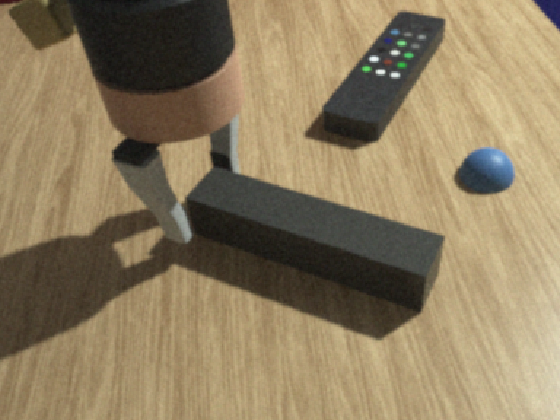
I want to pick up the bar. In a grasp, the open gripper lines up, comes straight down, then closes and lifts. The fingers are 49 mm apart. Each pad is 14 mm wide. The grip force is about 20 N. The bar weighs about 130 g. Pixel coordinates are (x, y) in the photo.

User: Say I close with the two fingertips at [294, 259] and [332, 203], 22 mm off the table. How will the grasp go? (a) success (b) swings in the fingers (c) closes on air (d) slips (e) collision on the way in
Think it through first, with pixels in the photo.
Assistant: Way in: clear.
The fingers overlap it by 9 mm from their tips.
Width at the pads: 30 mm
Once gripped, the pads press on it head-on.
Weight: about 130 g
Center of mass: [311, 235], 3 mm horizontally from the middle of where it's gripped
The pads can hold that.
Answer: a
